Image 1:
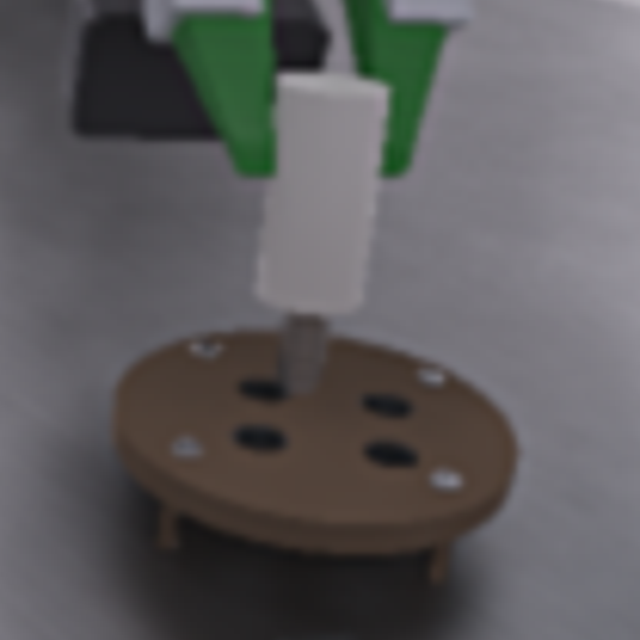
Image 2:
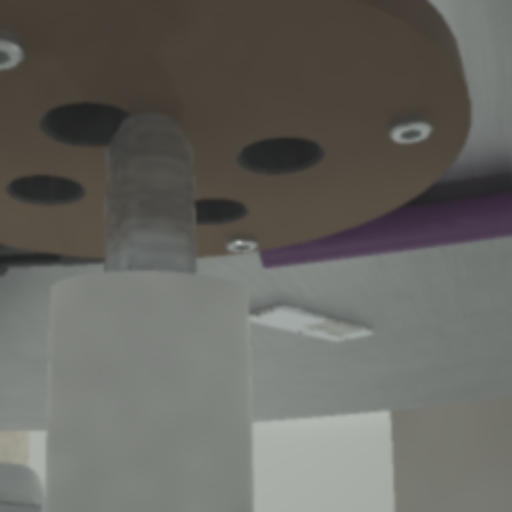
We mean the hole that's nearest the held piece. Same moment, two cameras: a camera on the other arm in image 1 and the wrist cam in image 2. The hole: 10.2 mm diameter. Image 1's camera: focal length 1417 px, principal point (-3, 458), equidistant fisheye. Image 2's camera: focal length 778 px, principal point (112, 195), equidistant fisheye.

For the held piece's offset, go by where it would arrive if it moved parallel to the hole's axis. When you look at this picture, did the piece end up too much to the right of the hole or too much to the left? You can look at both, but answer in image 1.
right

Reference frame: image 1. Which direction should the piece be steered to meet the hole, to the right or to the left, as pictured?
It should be steered to the left.

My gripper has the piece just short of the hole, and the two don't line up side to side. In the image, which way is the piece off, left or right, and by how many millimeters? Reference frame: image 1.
Right, 6.5 mm

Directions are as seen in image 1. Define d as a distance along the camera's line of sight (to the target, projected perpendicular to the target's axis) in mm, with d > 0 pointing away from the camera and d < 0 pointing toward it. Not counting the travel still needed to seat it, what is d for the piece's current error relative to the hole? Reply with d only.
2.7
